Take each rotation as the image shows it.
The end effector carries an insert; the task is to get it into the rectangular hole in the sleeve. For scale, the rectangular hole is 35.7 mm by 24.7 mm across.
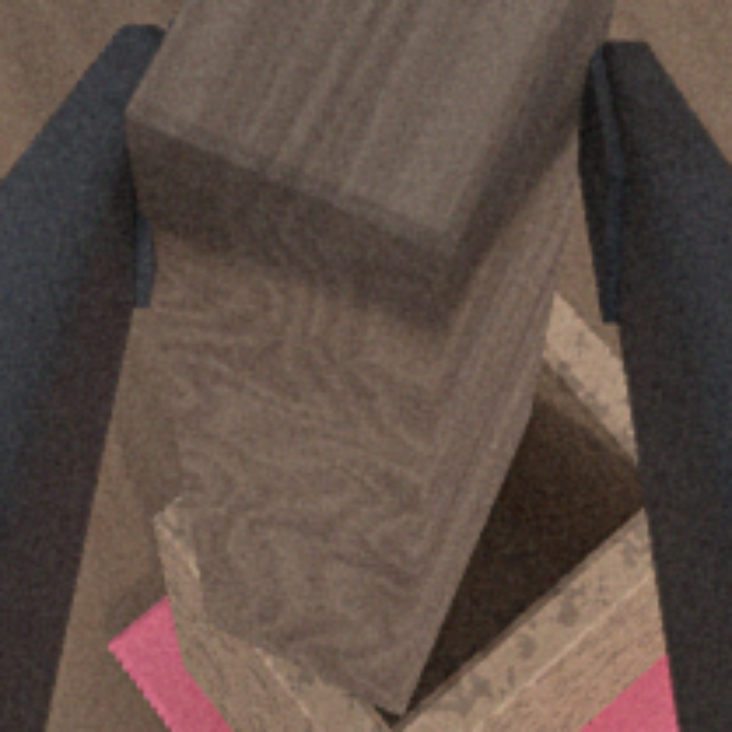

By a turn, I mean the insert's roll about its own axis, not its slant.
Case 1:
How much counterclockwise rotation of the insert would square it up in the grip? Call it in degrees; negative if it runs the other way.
23
